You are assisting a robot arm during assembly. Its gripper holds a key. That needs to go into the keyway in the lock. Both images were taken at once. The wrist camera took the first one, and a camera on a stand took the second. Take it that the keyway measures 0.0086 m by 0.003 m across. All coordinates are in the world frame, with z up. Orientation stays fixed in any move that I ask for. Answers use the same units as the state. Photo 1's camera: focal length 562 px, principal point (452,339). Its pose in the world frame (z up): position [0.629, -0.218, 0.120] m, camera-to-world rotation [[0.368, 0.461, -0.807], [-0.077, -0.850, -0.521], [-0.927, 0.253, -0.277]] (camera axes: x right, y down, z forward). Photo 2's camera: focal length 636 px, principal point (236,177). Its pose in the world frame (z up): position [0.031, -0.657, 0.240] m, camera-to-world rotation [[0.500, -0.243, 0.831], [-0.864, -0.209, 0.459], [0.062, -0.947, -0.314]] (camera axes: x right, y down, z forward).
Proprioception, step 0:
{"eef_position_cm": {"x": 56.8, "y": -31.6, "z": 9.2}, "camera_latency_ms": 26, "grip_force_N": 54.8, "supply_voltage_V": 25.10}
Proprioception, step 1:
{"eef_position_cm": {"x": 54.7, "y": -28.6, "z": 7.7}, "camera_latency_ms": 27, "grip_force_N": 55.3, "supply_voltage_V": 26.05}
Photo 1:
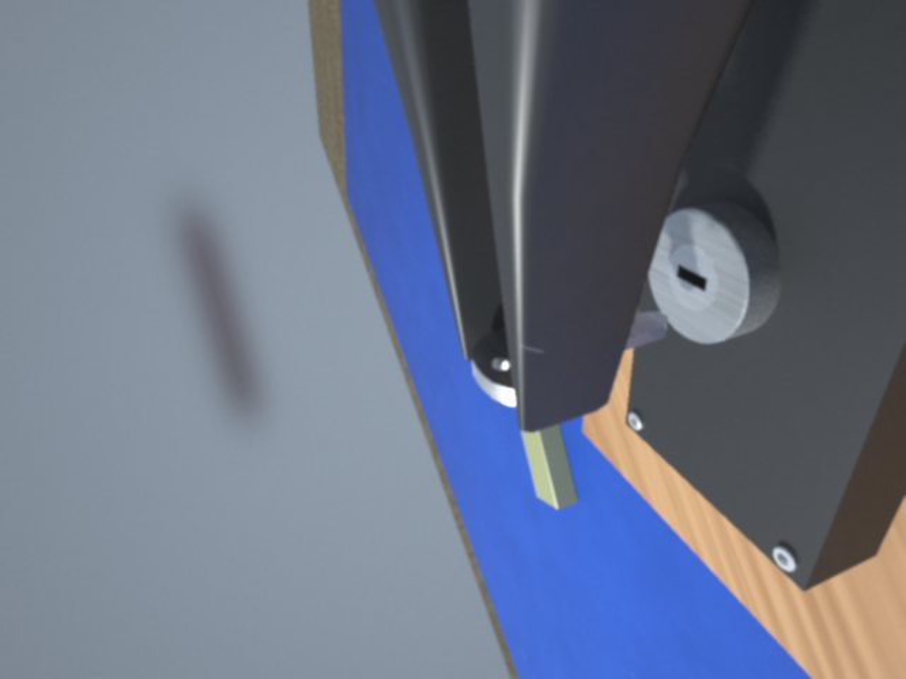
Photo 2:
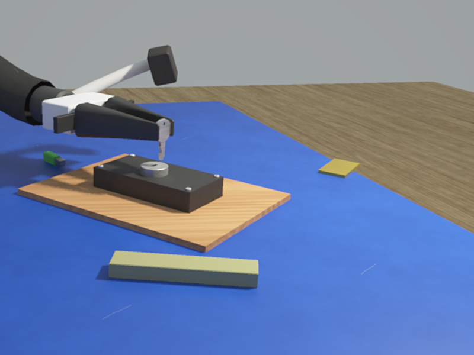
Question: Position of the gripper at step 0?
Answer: {"x": 56.8, "y": -31.6, "z": 9.2}
